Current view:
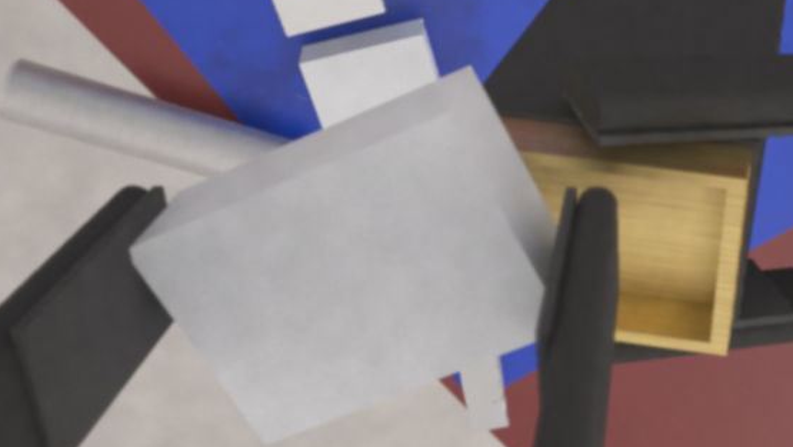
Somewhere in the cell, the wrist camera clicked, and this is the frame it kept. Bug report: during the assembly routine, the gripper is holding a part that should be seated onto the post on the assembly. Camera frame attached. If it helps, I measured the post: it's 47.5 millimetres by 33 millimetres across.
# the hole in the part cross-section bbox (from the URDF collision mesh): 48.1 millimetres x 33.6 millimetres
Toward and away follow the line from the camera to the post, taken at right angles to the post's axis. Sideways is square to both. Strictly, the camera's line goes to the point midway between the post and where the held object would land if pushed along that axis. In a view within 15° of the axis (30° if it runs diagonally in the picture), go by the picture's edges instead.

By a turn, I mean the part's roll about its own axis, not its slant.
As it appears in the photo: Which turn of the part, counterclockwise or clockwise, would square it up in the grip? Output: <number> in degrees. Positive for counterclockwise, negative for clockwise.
-24
